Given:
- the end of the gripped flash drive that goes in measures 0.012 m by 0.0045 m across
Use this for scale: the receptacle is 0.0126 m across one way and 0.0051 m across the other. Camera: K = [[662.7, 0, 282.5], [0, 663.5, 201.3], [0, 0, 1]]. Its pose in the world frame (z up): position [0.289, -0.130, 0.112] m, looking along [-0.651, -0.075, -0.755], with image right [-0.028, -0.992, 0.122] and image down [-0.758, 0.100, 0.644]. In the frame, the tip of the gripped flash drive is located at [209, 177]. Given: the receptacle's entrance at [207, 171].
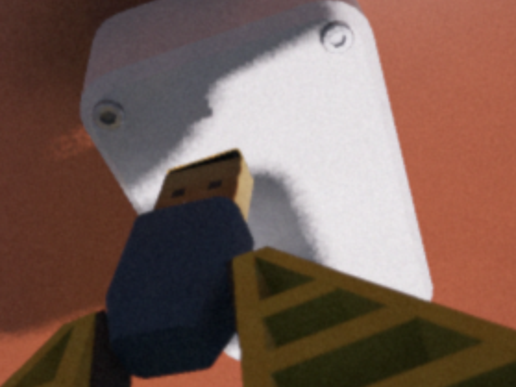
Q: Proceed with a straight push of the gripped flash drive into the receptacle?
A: Not yet. Swing the gripped flash drive's tail end 11° right and 3° away from the camera, pivoting on its tip. Shift the gripped flash drive 10.6 mm away from the camera. Then guide it straight in.
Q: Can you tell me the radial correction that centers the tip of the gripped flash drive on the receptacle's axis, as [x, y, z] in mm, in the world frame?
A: [-10.6, 0.7, 0.0]
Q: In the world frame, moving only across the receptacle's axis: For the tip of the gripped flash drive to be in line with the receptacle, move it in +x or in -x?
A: -x
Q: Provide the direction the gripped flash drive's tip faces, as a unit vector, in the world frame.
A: [-0.07, -0.18, -0.98]
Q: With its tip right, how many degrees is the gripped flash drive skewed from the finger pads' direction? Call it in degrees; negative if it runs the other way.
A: +14
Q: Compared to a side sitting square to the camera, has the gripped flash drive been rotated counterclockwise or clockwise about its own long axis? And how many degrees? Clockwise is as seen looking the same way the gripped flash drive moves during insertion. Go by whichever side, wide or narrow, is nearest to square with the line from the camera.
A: counterclockwise, 33°
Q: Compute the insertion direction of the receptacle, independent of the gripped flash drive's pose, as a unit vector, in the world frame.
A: [0.00, 0.00, -1.00]
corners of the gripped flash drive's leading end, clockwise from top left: [164, 174], [243, 155], [254, 181], [176, 198]
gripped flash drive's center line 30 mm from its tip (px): [166, 340]
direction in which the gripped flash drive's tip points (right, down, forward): [0.06, -0.60, 0.80]
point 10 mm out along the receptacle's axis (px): [210, 209]
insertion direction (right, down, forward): [-0.12, -0.64, 0.76]
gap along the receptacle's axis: 15.4 mm
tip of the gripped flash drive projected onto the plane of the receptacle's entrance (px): [205, 118]
